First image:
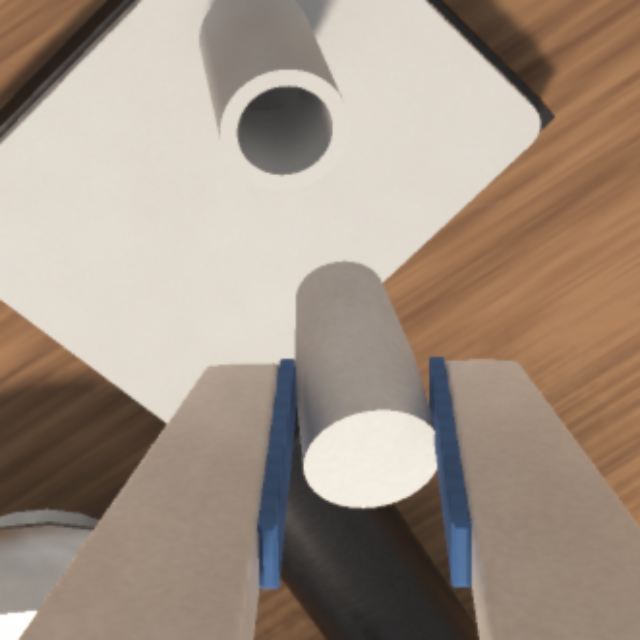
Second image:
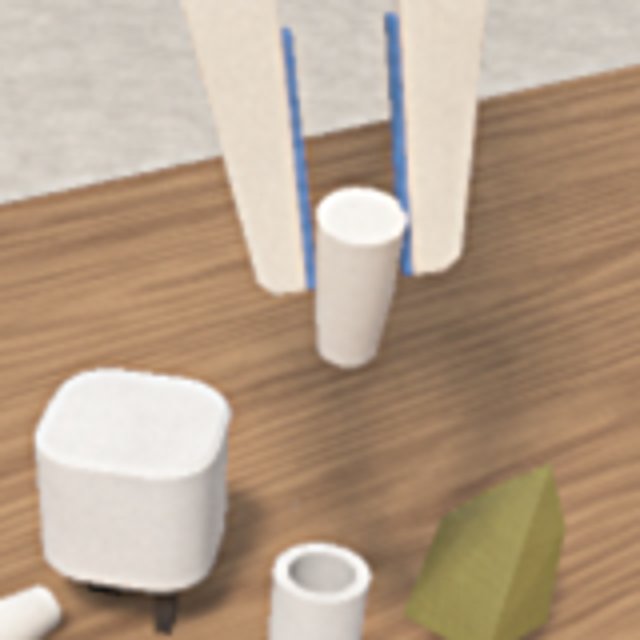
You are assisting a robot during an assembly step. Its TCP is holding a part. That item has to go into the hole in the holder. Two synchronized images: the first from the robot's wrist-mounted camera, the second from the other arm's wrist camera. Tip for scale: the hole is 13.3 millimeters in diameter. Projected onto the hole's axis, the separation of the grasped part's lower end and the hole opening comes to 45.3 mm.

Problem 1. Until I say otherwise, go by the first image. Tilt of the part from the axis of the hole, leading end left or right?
right

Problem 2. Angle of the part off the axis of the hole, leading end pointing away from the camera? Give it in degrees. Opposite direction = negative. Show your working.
Leading end at [339, 295]
20 mm back along its center line: [367, 432]
If it were straight, that would be at [374, 399]
The difference has a component of 31.9 px away from the camera
At about 8.63 px/mm, that's 31.9 / 8.63 = 3.7 mm
Its rear end leans asin(3.7 / 20) = 11° that way, so its leading end points towards the camera
So: -11
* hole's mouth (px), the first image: [285, 131]
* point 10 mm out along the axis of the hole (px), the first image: [295, 161]
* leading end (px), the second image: [347, 345]
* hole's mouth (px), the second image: [322, 572]
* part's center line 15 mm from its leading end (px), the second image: [356, 265]
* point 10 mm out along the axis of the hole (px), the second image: [326, 527]
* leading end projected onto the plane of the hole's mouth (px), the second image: [322, 572]
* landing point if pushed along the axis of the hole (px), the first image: [285, 131]
